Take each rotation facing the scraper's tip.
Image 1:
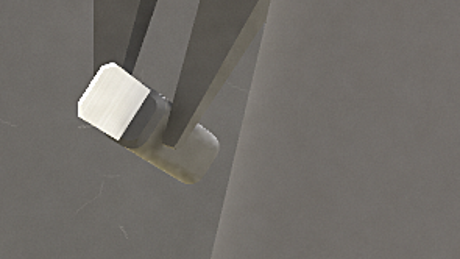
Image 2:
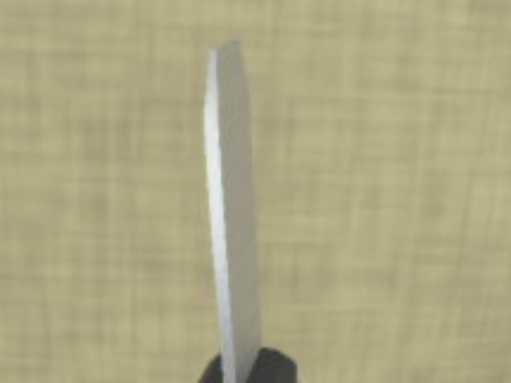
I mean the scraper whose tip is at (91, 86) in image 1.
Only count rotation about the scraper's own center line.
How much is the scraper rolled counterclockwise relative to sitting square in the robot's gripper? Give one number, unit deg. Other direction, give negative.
-16
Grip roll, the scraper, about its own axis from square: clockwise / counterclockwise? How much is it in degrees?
clockwise, 16°
